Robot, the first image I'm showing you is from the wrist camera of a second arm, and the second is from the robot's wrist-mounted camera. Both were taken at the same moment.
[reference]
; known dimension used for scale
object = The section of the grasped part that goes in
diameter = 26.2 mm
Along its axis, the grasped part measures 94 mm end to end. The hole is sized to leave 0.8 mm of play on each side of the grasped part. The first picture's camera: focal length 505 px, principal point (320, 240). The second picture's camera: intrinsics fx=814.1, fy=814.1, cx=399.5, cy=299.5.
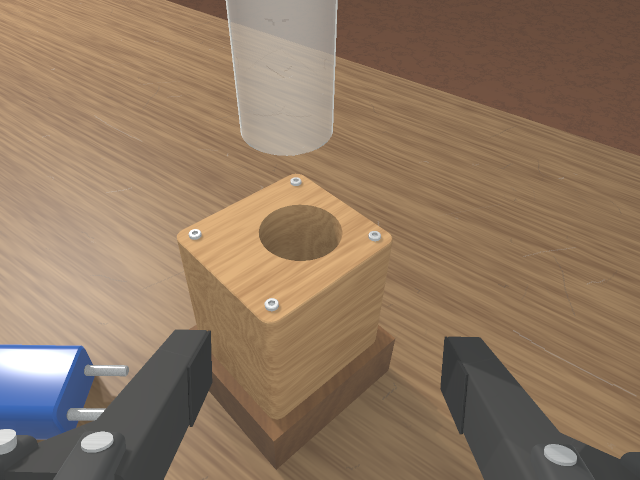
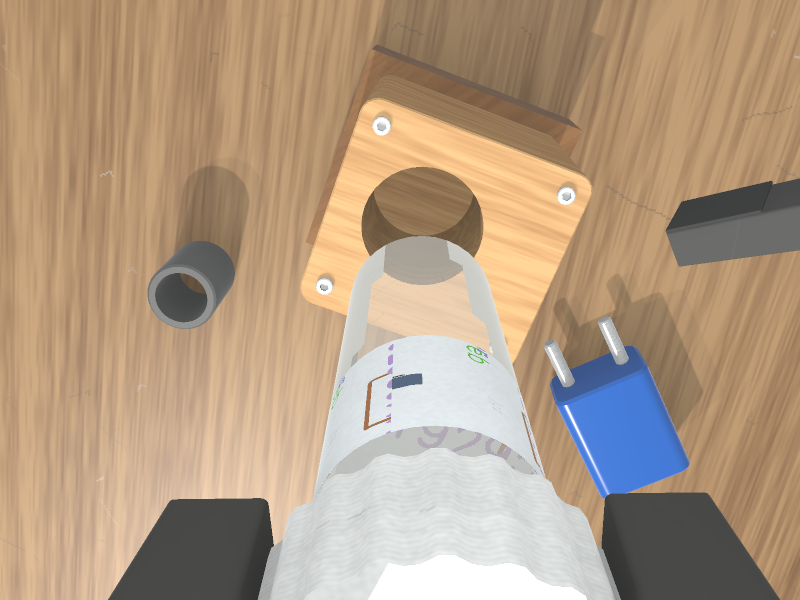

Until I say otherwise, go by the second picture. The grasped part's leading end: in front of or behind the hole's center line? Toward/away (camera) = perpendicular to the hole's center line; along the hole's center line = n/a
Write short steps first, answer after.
The second picture: tip at (420, 302), hole at (422, 227)
The first picture: tip at (287, 131), hole at (300, 231)
Let g be the gap along the axis, d the offset away from the second picture's camera, and s the offset to the right in the second picture
s ≈ 0.2 mm
In the second picture it looks 13.9 mm out along the axis: 0.26 g + 0.96 d = 13.9
In the first picture it looks 28.4 mm out along the axis: 0.74 g + 0.33 d - 0.59 s = 28.4
Solving: g = 36.5 mm, d = 4.6 mm
Answer: Behind
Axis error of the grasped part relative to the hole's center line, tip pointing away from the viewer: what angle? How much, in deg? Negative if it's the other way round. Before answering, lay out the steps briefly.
If it were straight, the grasped part would be seen about 21° from end-on
It's seen about 21° from end-on
Its back end leans 21 - 21 = 0°
Answer: 0
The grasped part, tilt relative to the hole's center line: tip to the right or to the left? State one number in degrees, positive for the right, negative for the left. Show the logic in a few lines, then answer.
Tip at (420, 302)
50 mm back along its center line: (427, 438)
If it were straight, that would be at (416, 437)
The difference has a component of 11.3 px to the right
At about 7.74 px/mm, that's 11.3 / 7.74 = 1.5 mm
Its back end leans asin(1.5 / 50) = 2° that way, so its tip points to the left
Answer: -2
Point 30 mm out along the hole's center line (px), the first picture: (300, 155)
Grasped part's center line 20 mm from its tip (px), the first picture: (284, 64)
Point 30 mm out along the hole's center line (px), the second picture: (420, 268)
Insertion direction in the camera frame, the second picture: [0.03, -0.35, 0.94]
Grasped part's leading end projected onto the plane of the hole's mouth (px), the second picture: (422, 245)
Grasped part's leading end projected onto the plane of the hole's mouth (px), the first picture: (289, 227)
